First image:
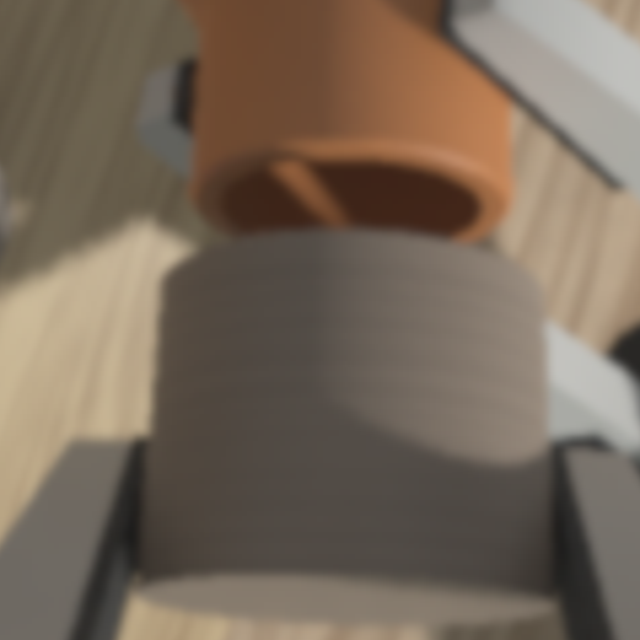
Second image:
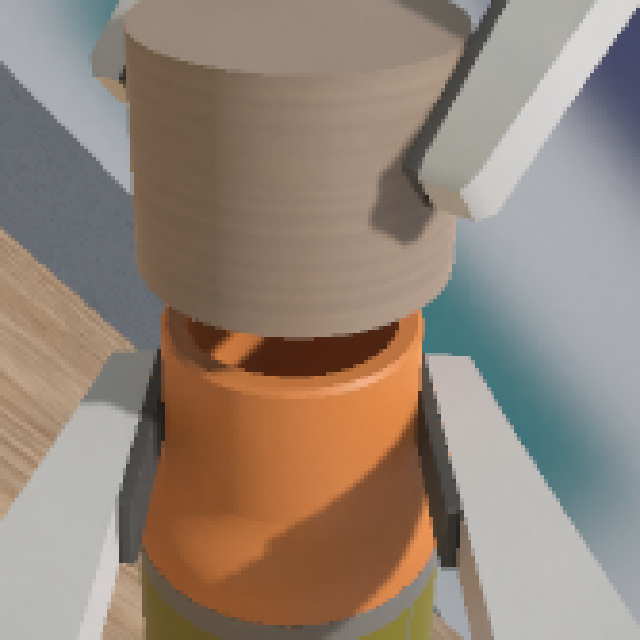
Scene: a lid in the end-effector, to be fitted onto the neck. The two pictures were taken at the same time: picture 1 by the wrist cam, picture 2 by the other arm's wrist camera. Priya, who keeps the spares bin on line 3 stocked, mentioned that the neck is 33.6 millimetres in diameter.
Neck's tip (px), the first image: (350, 209)
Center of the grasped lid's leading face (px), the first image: (352, 295)
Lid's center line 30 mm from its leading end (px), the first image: (344, 600)
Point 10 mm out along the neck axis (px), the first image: (347, 301)
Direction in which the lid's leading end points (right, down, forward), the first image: [0.03, -0.92, 0.39]
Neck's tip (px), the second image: (292, 312)
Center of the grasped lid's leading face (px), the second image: (294, 251)
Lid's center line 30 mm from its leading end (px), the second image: (298, 18)
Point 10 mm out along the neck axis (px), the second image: (293, 244)
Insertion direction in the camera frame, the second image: [-0.01, 0.91, 0.41]
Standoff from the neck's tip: 9.2 mm
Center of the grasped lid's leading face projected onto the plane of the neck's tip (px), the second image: (293, 314)
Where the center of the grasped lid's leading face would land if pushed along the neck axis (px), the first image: (354, 210)
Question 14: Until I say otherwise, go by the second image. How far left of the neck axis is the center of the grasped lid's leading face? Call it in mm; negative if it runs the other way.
-0.2
